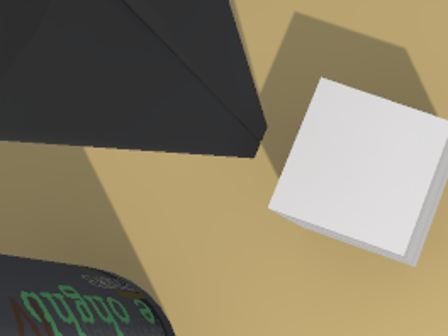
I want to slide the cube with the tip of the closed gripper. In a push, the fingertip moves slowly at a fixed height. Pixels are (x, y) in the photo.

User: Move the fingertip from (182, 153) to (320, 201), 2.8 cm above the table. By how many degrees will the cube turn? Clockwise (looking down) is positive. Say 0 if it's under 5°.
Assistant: -13
